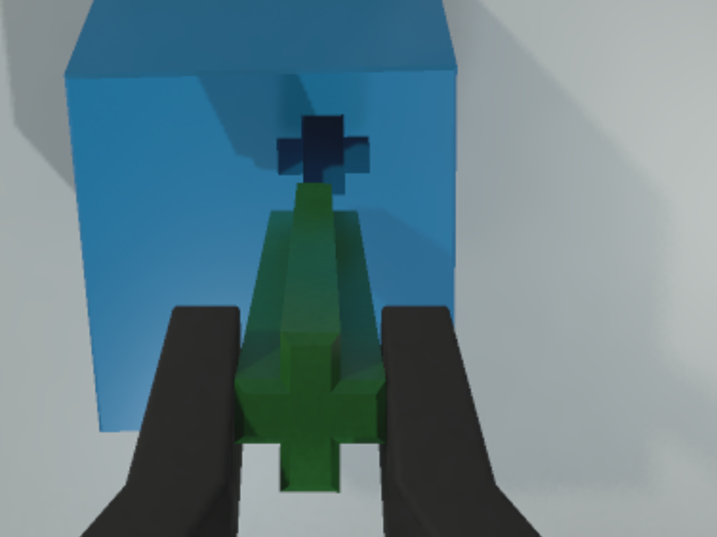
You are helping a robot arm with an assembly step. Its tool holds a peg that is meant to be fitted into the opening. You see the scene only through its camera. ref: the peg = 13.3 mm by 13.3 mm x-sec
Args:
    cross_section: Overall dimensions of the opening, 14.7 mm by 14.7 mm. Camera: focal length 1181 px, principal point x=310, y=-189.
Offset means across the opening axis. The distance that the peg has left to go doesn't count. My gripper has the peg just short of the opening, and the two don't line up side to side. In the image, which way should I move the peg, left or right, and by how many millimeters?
Right, 2 mm
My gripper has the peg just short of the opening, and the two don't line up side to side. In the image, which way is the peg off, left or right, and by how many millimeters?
Left, 2 mm
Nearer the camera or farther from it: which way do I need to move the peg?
Nearer the camera.
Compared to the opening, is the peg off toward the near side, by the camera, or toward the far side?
Toward the far side, 6 mm.
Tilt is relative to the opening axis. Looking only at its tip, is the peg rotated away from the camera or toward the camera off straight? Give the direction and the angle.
Away from the camera, 25°
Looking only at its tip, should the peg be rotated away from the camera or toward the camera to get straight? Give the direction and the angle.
Toward the camera, 25°
